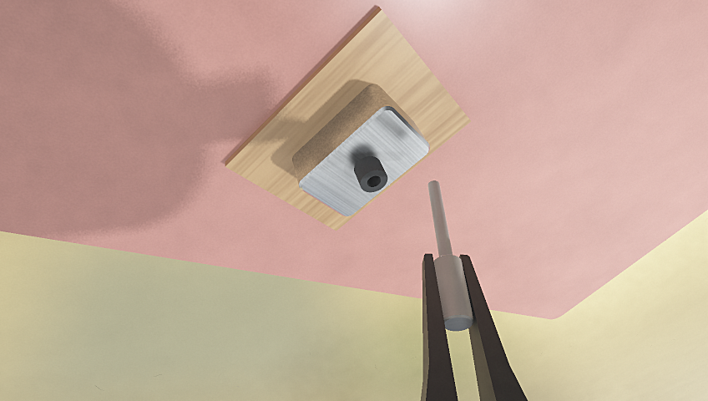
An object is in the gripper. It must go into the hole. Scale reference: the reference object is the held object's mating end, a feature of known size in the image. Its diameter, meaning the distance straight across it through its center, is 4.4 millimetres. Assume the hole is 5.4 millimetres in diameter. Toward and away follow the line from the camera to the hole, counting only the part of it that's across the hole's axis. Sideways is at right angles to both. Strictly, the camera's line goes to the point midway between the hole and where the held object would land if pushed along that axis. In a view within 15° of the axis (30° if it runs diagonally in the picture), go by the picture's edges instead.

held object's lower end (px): x=433, y=184
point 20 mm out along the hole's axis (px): x=391, y=218
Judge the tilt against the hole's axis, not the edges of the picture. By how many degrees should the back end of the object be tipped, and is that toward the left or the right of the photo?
15°, toward the right.
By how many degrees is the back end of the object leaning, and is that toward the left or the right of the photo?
15°, toward the left.
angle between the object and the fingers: 0 degrees
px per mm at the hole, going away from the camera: 1.9
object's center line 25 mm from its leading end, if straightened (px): x=463, y=233
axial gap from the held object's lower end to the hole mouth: 8.1 mm
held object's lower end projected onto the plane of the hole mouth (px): x=425, y=171
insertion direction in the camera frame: [-0.25, -0.68, 0.69]
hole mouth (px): x=374, y=181
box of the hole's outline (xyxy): [367, 175, 380, 187]
